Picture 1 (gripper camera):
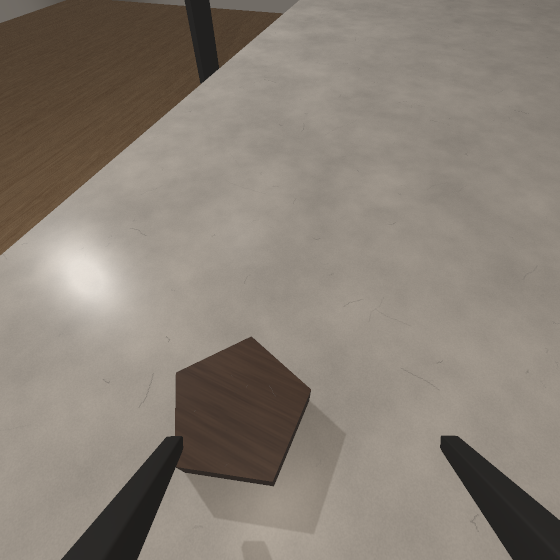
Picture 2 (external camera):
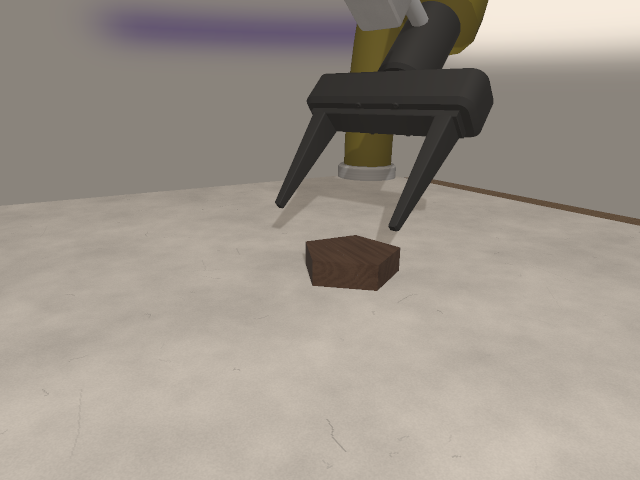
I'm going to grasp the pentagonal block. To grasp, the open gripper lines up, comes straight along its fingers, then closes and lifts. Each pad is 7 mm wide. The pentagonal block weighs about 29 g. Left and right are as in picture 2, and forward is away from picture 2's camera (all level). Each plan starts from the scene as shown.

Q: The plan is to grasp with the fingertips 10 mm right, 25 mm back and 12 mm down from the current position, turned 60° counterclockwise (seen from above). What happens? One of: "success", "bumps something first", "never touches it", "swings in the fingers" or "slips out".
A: slips out

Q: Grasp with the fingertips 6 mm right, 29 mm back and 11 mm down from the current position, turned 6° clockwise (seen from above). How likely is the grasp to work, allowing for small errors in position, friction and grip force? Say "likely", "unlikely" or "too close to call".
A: unlikely

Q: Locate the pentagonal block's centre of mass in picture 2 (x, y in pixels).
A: (350, 260)

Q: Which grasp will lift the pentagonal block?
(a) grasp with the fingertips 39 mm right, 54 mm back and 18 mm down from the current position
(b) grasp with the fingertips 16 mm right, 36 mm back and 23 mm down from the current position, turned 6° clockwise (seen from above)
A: (b)

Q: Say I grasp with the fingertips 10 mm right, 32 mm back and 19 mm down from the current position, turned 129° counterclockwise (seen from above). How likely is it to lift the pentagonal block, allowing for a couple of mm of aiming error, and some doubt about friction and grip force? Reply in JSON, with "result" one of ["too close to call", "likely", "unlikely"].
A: {"result": "too close to call"}

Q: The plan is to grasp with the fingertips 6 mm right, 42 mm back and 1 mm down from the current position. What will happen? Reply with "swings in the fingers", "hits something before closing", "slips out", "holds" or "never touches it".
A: never touches it
